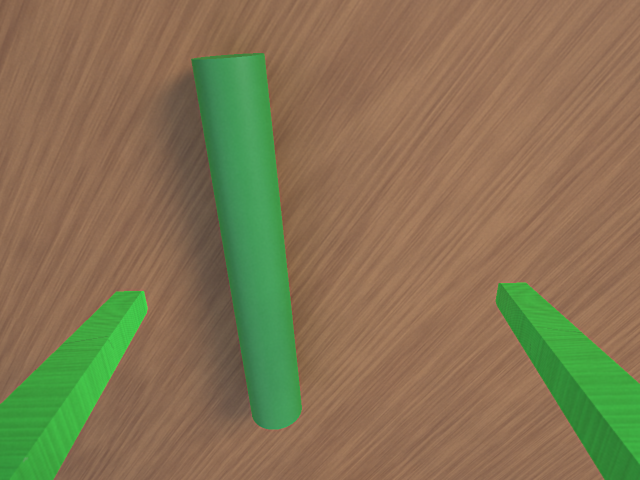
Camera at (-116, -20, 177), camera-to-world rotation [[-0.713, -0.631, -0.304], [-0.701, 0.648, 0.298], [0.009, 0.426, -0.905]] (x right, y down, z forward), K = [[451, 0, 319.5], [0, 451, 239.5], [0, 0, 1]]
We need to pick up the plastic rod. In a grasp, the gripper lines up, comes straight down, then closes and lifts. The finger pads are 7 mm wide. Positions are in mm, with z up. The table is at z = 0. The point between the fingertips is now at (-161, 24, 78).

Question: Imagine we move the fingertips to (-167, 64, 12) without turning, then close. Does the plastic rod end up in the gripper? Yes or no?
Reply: Yes
